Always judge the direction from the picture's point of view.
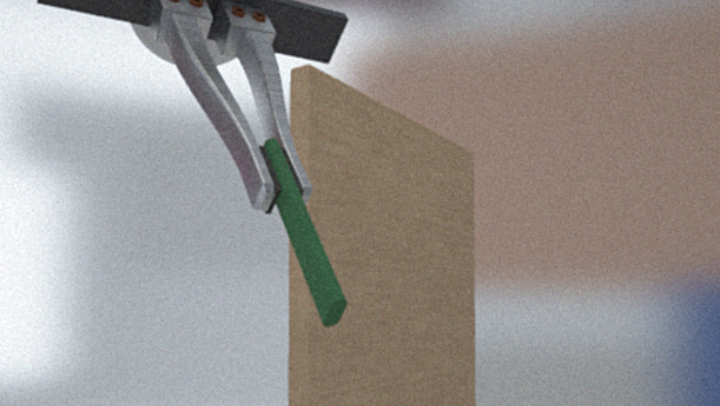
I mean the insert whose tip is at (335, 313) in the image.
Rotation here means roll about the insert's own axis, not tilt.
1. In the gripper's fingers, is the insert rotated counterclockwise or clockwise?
counterclockwise
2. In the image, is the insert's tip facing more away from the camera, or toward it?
toward
